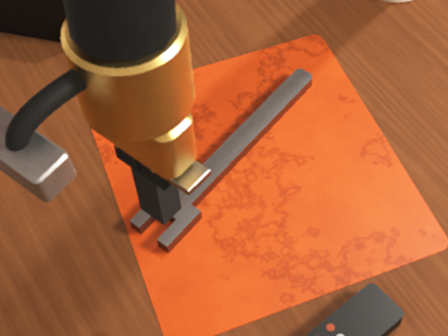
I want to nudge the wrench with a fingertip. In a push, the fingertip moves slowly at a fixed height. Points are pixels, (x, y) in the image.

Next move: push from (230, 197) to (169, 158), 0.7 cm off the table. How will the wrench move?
It slides, and turns clockwise by about 25° (seen from above).

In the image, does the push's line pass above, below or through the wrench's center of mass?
Below it

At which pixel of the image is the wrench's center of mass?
(226, 157)

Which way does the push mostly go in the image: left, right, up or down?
left
